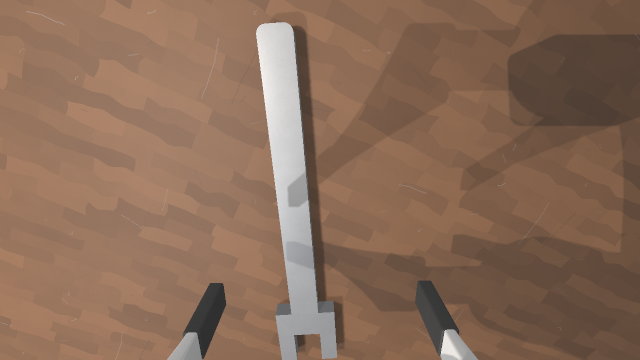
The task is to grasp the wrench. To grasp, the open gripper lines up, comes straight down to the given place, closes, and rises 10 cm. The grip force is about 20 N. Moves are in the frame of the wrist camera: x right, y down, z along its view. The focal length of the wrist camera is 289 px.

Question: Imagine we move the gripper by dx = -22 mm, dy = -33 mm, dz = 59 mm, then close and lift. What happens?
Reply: It's held firmly, and lifts cleanly.
